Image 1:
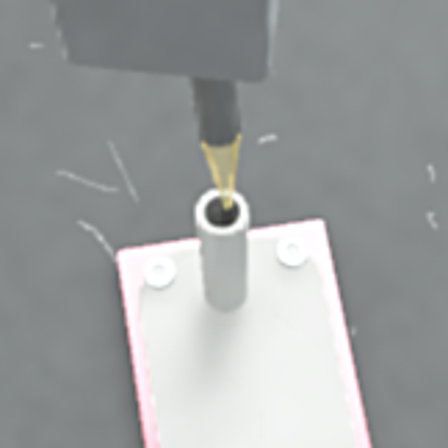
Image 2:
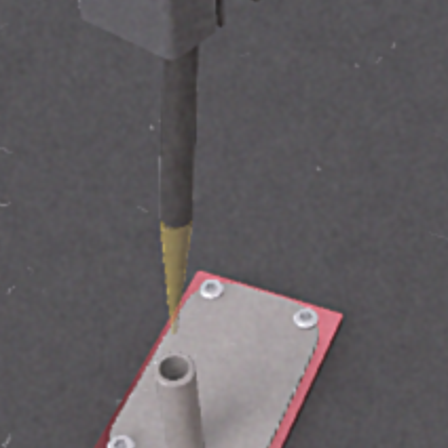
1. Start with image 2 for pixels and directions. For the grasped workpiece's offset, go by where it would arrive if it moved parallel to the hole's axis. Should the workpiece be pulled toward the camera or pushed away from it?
pulled
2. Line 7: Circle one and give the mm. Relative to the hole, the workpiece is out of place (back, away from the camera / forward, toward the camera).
Back, away from the camera, 3.2 mm
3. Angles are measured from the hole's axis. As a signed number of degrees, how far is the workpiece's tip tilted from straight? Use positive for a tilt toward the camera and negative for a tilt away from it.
+5°
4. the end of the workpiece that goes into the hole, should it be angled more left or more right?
right
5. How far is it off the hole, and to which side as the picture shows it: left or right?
1.2 mm to the right
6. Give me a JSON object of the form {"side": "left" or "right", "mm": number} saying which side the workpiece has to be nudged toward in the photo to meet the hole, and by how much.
{"side": "left", "mm": 1.2}
